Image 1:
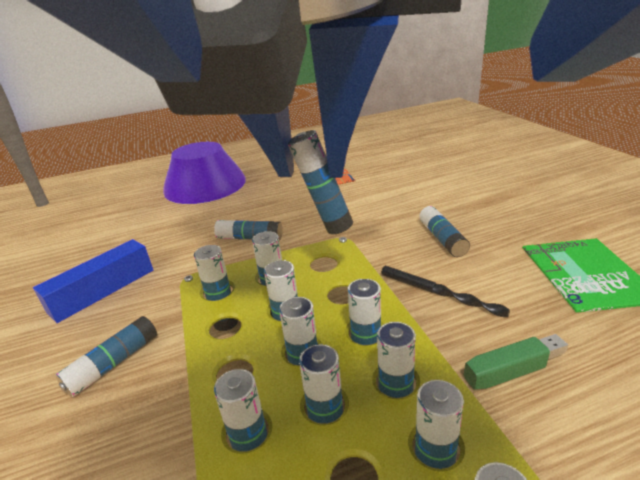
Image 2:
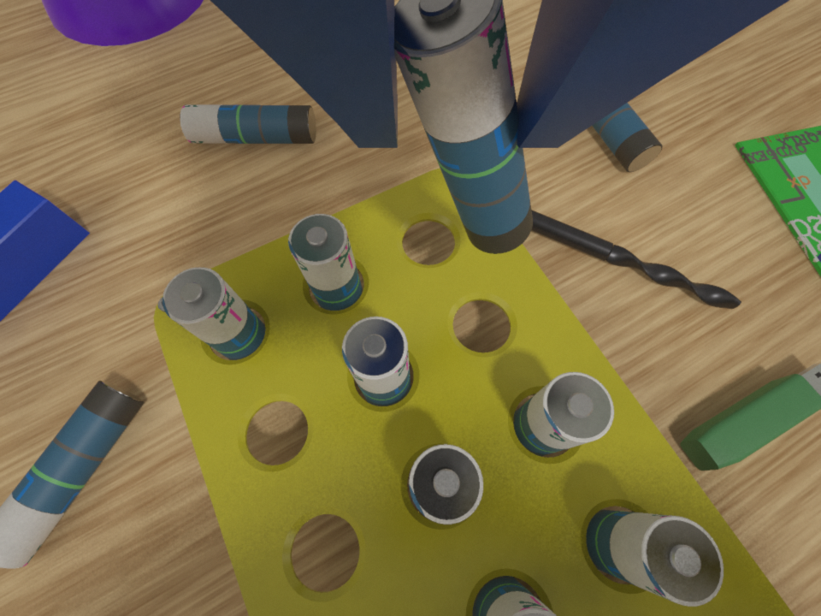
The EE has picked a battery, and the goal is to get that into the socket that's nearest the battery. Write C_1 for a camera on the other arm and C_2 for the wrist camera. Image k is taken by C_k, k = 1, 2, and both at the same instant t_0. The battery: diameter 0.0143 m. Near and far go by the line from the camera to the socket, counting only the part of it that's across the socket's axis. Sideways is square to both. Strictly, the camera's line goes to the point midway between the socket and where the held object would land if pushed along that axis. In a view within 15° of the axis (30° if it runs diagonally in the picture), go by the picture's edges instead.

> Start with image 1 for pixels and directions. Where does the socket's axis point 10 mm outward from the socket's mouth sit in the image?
[341, 277]
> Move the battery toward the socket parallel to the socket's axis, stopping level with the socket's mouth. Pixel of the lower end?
[344, 281]
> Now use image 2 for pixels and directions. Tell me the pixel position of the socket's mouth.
[482, 323]
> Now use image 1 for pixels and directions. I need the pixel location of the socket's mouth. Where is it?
[342, 292]
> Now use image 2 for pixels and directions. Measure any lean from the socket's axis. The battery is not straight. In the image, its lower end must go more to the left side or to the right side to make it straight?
left
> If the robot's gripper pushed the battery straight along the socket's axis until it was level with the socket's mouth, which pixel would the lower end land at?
[479, 291]
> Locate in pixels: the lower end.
[499, 225]
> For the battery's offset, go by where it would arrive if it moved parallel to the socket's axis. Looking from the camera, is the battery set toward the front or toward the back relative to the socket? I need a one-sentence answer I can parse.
It is set toward the back.
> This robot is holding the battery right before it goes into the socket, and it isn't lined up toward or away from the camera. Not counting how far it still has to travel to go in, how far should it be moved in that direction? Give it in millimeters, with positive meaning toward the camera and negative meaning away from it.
+9.3 mm
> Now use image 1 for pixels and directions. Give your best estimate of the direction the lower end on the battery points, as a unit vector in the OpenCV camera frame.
[0.38, 0.81, 0.45]
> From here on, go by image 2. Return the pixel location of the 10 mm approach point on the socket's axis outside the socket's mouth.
[487, 310]
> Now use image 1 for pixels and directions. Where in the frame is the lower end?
[340, 226]
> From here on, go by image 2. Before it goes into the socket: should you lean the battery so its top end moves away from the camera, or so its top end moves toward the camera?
away
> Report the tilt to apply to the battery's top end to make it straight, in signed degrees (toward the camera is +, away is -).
-7°
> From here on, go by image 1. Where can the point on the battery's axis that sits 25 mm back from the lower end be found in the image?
[321, 184]
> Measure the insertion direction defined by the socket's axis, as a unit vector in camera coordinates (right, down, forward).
[0.09, 0.85, 0.52]
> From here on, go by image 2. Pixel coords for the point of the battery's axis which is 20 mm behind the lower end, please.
[483, 167]
